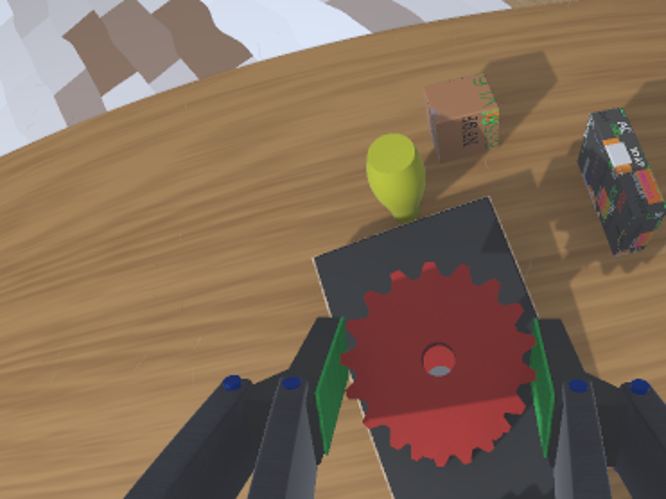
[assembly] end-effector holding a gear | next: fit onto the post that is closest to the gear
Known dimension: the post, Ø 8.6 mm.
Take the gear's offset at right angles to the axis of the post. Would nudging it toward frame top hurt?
Yes
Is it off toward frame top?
Yes
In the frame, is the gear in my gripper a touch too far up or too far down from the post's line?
up
